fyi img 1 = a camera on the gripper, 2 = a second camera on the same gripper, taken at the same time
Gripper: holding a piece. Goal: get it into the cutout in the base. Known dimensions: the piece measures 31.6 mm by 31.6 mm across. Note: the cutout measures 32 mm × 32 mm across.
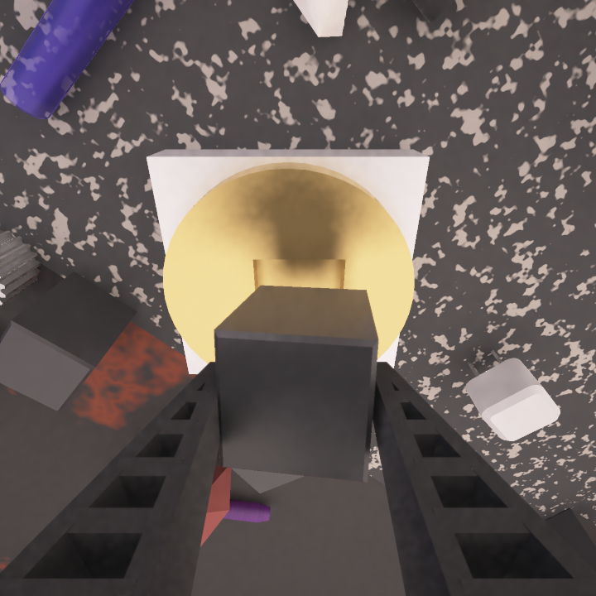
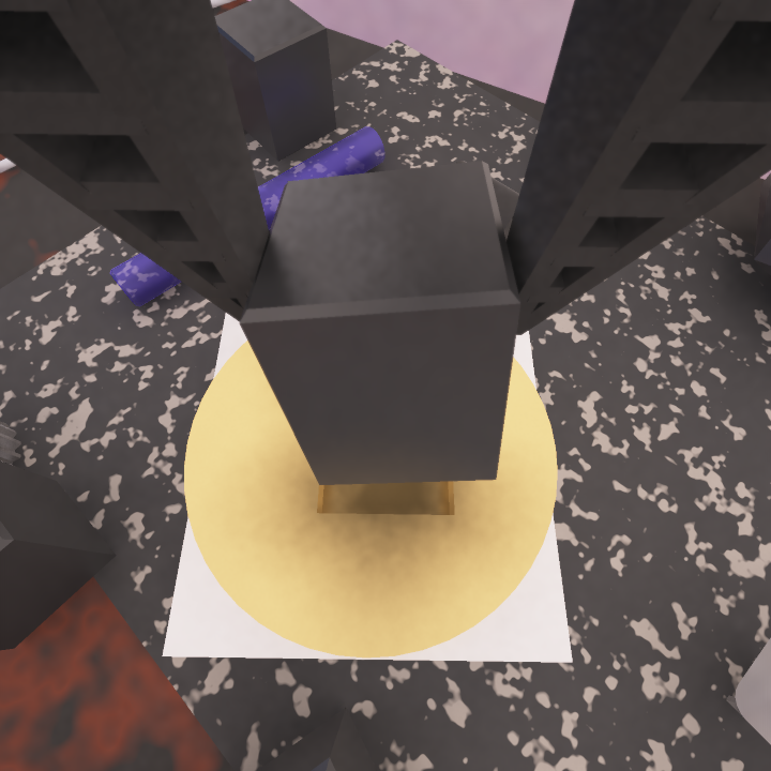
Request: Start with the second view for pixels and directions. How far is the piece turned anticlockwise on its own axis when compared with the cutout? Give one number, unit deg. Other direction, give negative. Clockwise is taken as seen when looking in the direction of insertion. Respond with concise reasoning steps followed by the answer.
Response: Across its leading end, its midline runs from [334, 417] to [480, 410]
Matched to the cutout, that would run from [334, 417] to [480, 410]
So it's rolled about 0°
So: 0
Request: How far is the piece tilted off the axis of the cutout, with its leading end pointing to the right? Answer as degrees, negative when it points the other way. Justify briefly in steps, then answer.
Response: Leading end at [406, 414]
30 mm back along its center line: [389, 298]
If it were straight, that would be at [416, 338]
The difference has a component of 29.2 px to the left
At about 6.81 px/mm, that's 29.2 / 6.81 = 4.3 mm
Its rear end leans asin(4.3 / 30) = 8° that way, so its leading end points to the right
So: 8
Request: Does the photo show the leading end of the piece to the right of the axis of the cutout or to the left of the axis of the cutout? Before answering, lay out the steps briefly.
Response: Leading end at [406, 414], cutout at [386, 447]
Gap along the axis ≈ 23.0 mm
Pushed straight in, it lands at [402, 447]
Its miss has a component of 15.5 px to the right
Scale that way ≈ 4.06 px/mm
Offset = 15.5 / 4.06 = 3.8 mm
So: right
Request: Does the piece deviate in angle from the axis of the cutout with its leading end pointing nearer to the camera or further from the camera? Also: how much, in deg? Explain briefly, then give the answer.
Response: Leading end at [406, 414]
30 mm back along its center line: [389, 298]
If it were straight, that would be at [416, 338]
The difference has a component of 42.1 px further from the camera
At about 5.78 px/mm, that's 42.1 / 5.78 = 7.3 mm
Its rear end leans asin(7.3 / 30) = 14° that way, so its leading end points nearer to the camera
So: nearer, 14°
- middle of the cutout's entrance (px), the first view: [299, 299]
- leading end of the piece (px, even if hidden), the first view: [311, 336]
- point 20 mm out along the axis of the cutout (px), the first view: [299, 330]
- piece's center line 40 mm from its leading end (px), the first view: [293, 405]
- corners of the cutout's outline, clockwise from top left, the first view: [252, 259], [345, 259], [340, 335], [258, 335]
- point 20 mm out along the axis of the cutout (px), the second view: [387, 419]
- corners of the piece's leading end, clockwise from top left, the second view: [341, 363], [473, 355], [488, 477], [327, 482]
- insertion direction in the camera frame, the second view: [-0.01, 0.41, 0.91]
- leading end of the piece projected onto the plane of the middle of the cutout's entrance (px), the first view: [309, 299]
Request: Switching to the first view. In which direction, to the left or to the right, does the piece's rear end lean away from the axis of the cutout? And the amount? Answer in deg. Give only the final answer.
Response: left, 7°
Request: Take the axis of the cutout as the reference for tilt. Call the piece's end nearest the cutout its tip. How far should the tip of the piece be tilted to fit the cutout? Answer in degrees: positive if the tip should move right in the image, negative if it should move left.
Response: -7°
